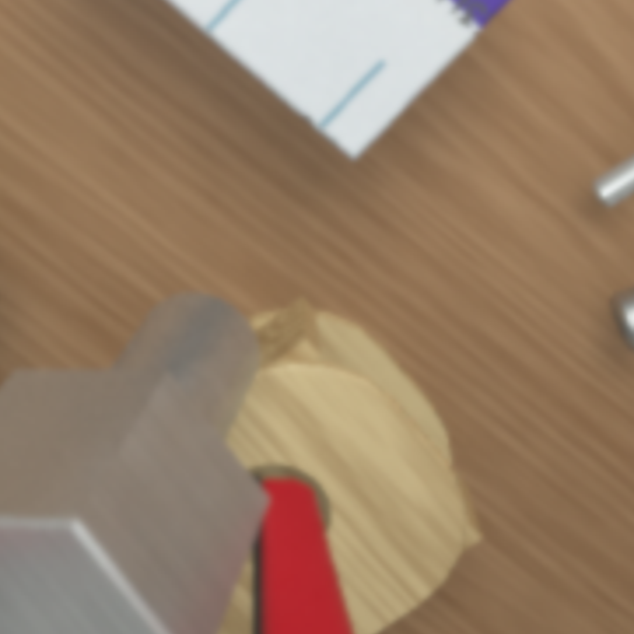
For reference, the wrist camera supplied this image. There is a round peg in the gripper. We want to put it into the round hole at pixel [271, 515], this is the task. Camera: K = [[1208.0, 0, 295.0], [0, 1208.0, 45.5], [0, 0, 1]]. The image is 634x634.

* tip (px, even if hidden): (205, 339)
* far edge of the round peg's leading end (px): (205, 378)
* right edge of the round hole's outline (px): (331, 515)
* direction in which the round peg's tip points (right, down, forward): [0.23, -0.28, 0.93]
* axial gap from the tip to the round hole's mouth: 2.4 mm
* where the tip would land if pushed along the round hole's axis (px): (206, 329)
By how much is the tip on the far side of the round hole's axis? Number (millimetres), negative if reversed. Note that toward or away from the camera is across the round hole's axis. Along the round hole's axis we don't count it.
-26.3
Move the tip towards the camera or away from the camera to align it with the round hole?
away
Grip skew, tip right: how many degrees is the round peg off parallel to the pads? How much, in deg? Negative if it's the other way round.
15
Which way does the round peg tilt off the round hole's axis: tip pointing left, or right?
right
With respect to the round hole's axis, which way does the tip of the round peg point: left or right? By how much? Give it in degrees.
15° right
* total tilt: 15°
